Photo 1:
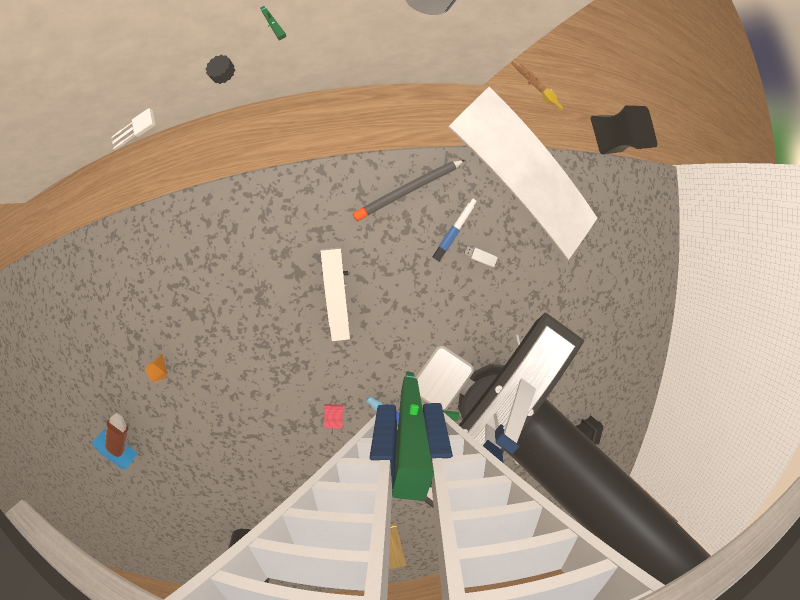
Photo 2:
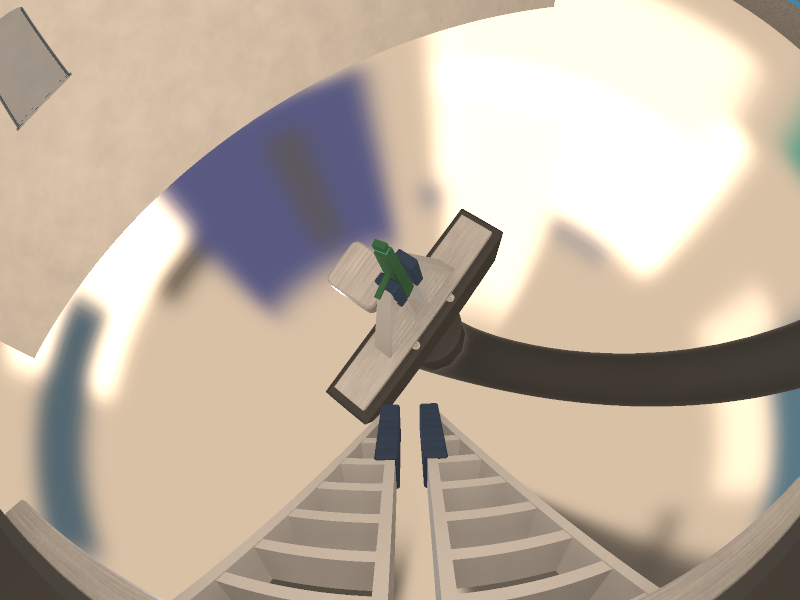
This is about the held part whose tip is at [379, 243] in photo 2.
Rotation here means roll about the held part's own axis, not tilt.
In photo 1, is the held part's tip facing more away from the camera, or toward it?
away

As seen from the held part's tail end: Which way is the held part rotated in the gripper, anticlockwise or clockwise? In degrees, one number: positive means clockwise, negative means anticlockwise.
12
